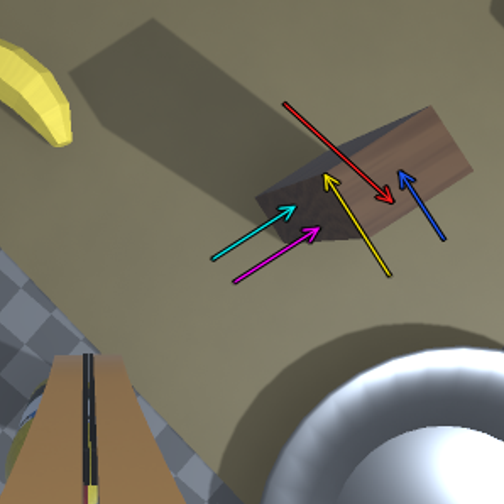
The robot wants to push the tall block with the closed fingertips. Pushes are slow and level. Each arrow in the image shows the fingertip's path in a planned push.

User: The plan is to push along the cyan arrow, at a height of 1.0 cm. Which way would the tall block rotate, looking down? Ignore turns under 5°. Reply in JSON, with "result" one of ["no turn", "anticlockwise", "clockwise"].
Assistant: {"result": "no turn"}
